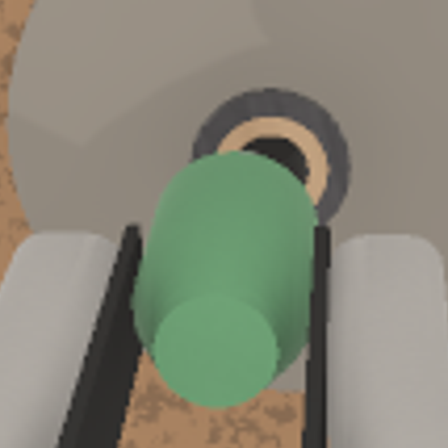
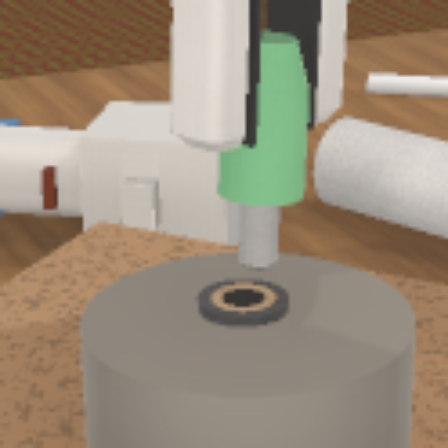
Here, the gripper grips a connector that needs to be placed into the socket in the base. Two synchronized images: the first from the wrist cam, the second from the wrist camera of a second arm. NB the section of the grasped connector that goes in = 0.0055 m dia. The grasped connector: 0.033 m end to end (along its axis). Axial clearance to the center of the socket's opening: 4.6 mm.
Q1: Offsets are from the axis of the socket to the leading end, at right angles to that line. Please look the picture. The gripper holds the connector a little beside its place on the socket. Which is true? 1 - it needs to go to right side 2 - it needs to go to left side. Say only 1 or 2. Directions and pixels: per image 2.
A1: 2

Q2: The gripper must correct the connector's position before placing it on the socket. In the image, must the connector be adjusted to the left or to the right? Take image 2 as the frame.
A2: To the left

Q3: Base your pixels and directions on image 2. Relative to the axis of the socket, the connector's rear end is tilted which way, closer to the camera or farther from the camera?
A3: farther

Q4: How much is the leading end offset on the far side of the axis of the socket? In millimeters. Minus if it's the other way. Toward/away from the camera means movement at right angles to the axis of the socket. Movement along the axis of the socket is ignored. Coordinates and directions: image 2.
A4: 1

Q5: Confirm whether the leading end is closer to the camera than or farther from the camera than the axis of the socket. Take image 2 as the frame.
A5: farther

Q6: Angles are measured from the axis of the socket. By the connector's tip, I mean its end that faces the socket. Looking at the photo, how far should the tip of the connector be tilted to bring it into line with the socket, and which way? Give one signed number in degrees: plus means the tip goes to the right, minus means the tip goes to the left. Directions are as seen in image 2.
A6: 2.3°

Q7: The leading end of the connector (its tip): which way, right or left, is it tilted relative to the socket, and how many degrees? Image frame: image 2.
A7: Left, 2.3°
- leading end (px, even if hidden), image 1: (244, 179)
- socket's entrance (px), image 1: (270, 171)
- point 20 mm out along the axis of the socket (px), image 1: (275, 262)
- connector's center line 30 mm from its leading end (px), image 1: (218, 332)
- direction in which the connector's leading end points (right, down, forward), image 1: [0.00, -0.19, 0.98]
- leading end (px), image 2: (257, 265)
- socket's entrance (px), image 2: (243, 297)
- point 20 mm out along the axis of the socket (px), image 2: (242, 167)
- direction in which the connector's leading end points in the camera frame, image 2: [-0.08, 0.93, 0.35]
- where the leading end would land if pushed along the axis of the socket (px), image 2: (257, 294)
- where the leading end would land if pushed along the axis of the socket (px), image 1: (244, 160)

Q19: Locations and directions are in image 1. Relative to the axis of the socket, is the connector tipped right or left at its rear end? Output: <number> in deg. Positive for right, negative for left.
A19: -3.4

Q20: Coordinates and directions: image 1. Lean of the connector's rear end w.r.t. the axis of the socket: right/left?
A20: left
